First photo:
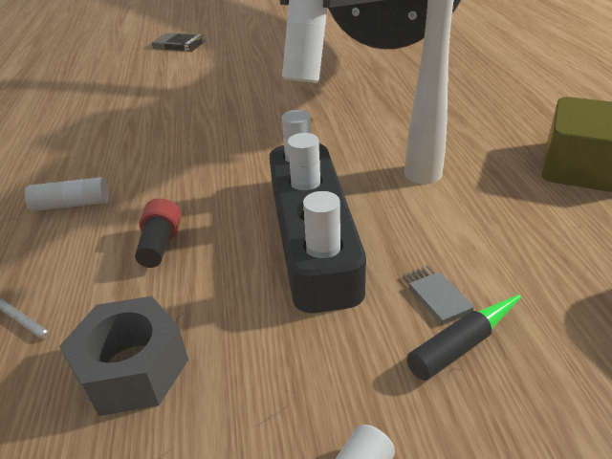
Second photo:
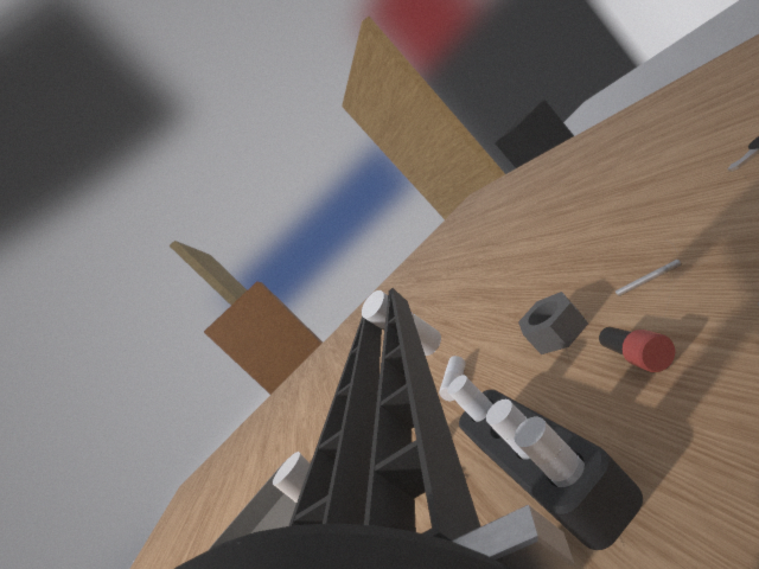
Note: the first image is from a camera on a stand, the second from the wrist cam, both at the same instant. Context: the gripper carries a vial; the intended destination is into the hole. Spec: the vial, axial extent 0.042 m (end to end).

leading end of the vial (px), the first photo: [300, 80]
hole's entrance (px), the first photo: [313, 210]
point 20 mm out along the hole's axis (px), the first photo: [311, 174]
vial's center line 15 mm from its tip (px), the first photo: [304, 41]
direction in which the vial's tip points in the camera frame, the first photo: [-0.11, 0.95, 0.30]
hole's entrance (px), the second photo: [503, 425]
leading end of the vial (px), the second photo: [431, 343]
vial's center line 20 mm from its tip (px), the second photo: [404, 325]
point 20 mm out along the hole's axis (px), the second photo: [478, 400]
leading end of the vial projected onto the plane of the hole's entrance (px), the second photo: [509, 424]
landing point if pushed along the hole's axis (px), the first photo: [307, 206]

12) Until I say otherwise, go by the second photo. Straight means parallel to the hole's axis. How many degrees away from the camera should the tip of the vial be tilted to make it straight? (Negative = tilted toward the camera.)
-21.2°

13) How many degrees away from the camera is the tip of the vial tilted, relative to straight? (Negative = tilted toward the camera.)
21.2°

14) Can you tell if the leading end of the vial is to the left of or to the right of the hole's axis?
right

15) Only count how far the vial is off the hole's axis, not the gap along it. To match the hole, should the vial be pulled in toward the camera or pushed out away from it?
Pushed out

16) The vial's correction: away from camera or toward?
Away from the camera.

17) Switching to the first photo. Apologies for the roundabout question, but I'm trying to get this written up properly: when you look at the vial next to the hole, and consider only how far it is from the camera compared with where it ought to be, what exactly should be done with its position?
Move it closer to the camera
